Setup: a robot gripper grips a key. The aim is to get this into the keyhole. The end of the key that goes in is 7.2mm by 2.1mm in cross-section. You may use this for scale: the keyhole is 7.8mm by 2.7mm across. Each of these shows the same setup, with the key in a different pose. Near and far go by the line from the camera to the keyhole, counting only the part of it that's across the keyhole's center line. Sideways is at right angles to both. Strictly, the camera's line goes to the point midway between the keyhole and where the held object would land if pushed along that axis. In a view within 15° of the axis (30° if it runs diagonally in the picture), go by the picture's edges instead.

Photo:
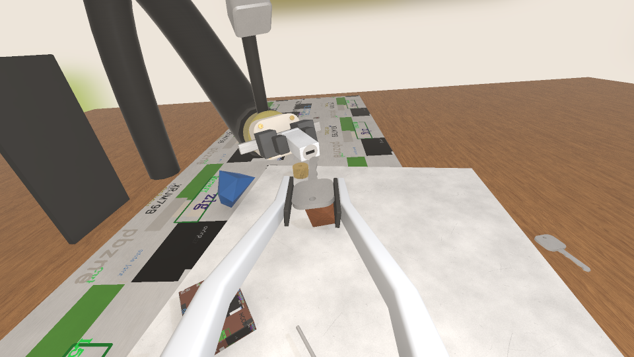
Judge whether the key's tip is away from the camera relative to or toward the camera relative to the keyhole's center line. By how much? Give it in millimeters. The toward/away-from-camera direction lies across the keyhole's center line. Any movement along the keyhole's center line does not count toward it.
0.9 mm toward
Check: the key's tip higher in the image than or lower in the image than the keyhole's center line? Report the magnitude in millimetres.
1.2 mm lower
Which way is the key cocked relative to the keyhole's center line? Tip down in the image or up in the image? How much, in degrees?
21.9° up
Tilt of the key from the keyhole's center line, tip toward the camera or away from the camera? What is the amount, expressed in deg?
21.0° away

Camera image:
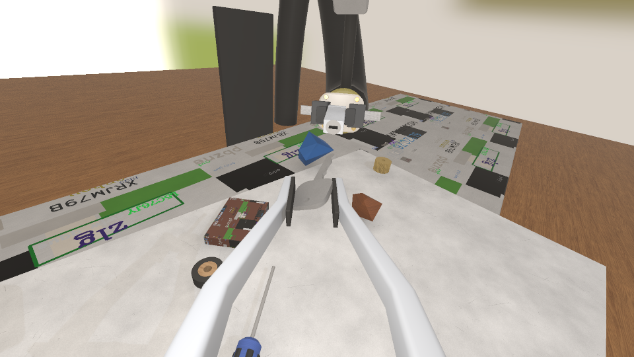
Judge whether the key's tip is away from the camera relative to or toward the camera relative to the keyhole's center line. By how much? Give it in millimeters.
5.4 mm away
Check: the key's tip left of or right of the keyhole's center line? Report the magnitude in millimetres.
3.8 mm right
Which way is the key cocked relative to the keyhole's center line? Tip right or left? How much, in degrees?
9.8° right
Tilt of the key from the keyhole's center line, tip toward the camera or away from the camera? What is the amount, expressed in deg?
4.8° toward

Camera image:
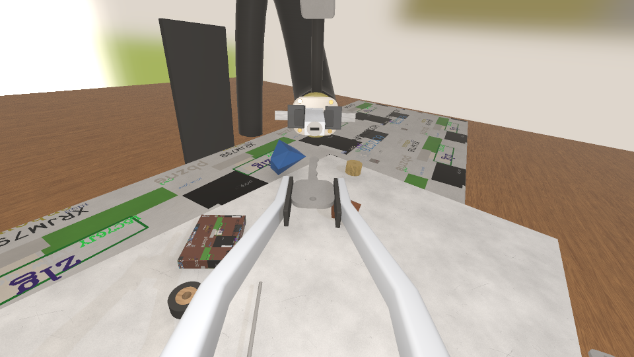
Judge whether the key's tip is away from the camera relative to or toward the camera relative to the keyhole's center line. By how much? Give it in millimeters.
11.1 mm away
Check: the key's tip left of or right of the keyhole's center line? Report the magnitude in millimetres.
1.0 mm left
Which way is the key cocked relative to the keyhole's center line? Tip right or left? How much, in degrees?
1.7° right
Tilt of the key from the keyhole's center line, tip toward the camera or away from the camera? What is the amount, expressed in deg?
0.2° away

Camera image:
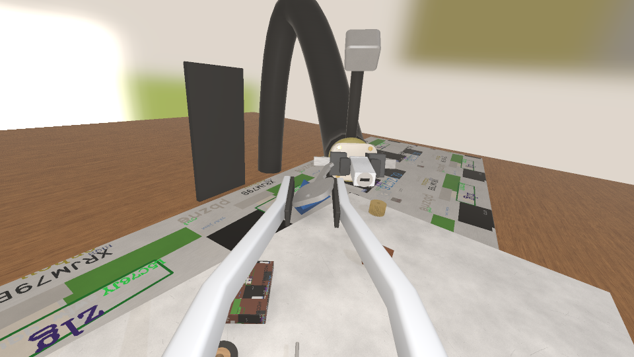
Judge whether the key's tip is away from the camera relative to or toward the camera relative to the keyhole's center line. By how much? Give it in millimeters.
24.0 mm toward
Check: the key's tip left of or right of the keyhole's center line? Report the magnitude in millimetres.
22.8 mm left
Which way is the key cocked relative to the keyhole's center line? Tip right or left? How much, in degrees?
15.0° right
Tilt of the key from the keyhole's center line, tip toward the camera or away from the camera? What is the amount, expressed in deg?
4.7° away

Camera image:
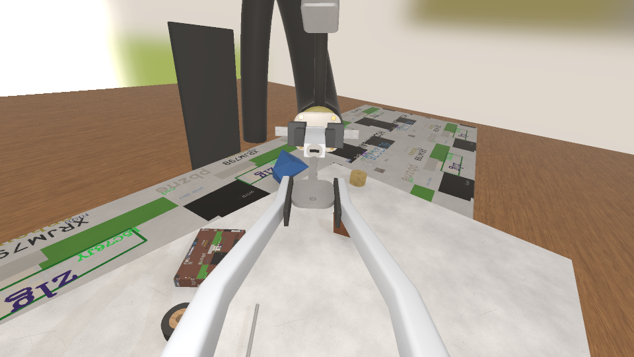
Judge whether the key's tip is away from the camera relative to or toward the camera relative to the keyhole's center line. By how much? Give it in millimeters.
0.0 mm
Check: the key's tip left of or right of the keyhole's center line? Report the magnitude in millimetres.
0.0 mm
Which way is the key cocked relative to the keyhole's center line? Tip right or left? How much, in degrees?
0.0°
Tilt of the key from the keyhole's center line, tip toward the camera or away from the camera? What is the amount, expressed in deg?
0.0°

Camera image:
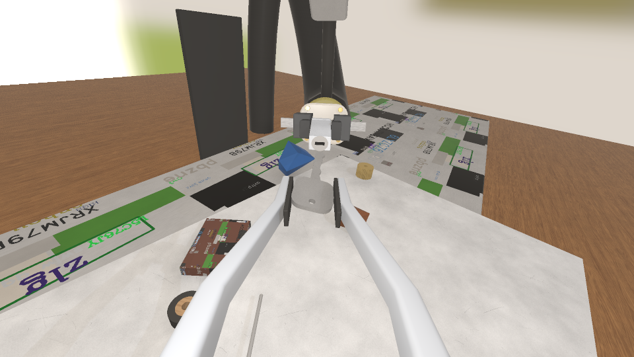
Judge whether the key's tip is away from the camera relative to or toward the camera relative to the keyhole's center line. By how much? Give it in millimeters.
1.9 mm away
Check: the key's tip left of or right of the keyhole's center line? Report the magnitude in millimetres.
1.2 mm right
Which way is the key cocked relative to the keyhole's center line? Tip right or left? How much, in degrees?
4.1° right
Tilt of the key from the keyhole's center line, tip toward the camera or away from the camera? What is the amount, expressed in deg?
4.8° toward

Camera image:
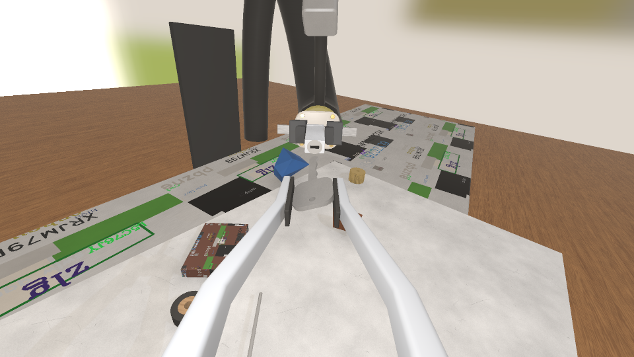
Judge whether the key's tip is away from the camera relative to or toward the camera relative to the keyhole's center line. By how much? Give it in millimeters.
3.8 mm toward
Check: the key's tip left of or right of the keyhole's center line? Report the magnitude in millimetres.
0.0 mm
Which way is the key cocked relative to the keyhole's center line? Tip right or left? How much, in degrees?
0.0°
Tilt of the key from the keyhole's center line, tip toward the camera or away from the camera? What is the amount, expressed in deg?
0.4° toward

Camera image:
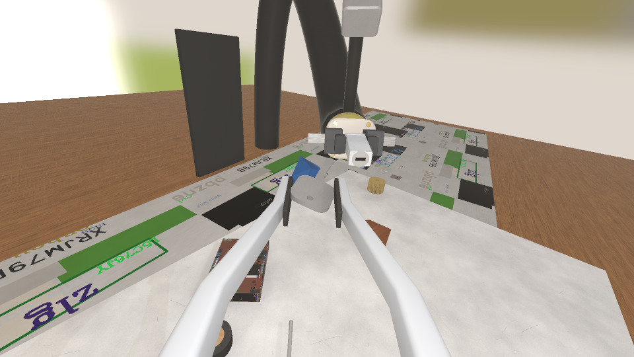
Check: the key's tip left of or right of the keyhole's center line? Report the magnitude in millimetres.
21.7 mm left
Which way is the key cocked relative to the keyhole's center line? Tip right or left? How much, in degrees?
16.0° right
